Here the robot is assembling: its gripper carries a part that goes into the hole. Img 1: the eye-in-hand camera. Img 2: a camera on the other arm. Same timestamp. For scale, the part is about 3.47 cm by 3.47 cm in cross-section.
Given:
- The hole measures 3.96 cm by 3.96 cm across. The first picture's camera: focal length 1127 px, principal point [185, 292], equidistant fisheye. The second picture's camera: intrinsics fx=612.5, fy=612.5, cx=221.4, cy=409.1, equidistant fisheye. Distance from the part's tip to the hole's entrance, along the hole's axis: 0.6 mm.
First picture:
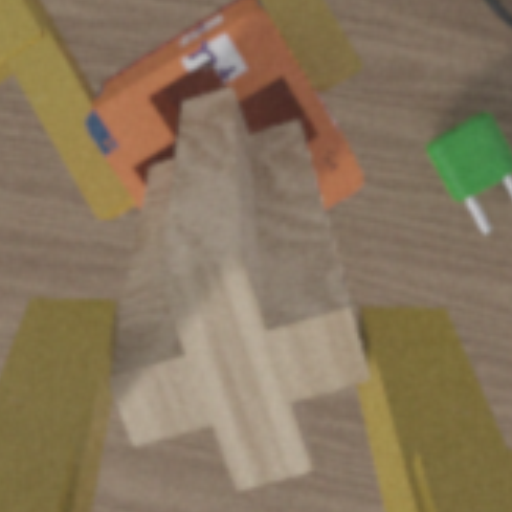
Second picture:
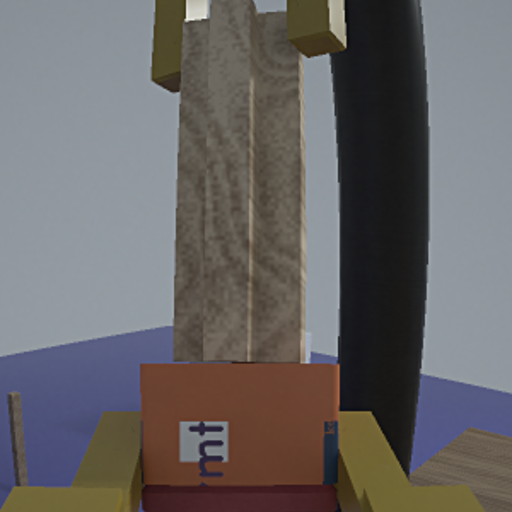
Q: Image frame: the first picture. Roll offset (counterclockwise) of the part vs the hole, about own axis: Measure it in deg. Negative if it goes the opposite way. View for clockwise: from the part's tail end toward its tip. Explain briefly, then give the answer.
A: Across its tip, its midline runs from [158, 189] to [306, 143]
Matched to the hole, that would run from [166, 205] to [298, 126]
So it's rolled about 14° clockwise
So: -14

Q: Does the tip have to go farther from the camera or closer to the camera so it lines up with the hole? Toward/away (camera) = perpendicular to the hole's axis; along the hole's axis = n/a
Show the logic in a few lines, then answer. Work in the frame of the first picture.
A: The first picture: tip at [232, 166], hole at [225, 151]
The second picture: tip at [239, 362], hole at [238, 364]
Let g be the gap along the axis, d the offset away from the first picture's camera, and s the offset to the right in the first picture
s ≈ 1.2 mm
In the first picture it looks 3.5 mm out along the axis: 0.26 g + 0.97 d - 0.01 s = 3.5
In the second picture it looks 0.6 mm out along the axis: 1.0 g - 0.01 d - 0.01 s = 0.6
Solving: g = 0.6 mm, d = 3.4 mm
So: closer

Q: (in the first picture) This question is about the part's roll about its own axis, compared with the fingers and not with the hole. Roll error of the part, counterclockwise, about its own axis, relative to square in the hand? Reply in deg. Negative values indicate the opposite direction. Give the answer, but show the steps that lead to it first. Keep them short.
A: Across its tip, its midline runs from [158, 189] to [306, 143]
Square in the fingers, that would run from [154, 164] to [309, 168]
So it's rolled about 19° counterclockwise
So: 19
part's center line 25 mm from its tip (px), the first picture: [233, 200]
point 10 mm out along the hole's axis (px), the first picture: [226, 163]
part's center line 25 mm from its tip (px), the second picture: [241, 272]
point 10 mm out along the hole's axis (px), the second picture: [238, 327]
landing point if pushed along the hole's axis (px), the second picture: [239, 364]
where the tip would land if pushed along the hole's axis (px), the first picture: [231, 165]
